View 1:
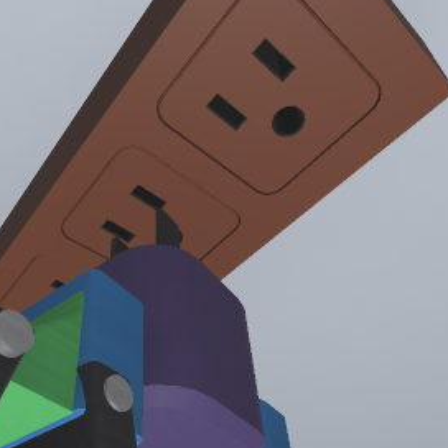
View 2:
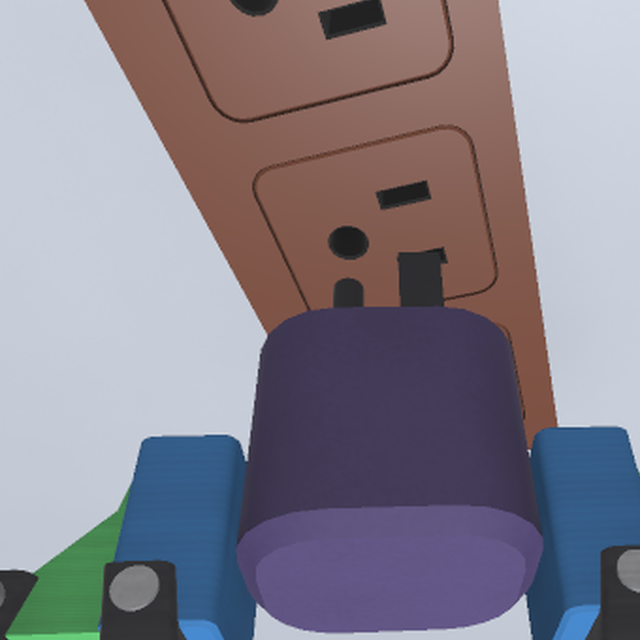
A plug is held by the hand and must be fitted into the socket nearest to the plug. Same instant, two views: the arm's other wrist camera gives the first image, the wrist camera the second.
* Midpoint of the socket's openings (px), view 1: [150, 225]
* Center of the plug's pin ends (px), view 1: [159, 245]
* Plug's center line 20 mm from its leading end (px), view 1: [160, 310]
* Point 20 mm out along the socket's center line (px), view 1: [148, 286]
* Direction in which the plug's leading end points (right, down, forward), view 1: [-0.05, -0.79, 0.60]
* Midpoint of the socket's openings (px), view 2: [382, 235]
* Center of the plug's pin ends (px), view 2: [385, 286]
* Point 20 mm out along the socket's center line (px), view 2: [383, 317]
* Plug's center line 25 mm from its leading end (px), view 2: [388, 408]
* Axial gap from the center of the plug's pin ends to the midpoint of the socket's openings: 9.2 mm
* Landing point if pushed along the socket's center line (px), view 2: [385, 251]
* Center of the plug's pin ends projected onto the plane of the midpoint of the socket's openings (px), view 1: [159, 218]
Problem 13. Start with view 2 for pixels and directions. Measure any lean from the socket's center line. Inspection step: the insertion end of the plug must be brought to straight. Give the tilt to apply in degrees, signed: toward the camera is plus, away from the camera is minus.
-2°
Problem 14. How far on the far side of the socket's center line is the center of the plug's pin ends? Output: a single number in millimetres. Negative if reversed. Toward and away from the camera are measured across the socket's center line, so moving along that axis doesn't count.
+3.1
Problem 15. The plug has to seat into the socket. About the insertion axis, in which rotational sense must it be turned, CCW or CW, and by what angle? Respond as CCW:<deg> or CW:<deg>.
CCW:14
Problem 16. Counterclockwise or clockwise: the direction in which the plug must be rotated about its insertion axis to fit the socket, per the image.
counterclockwise
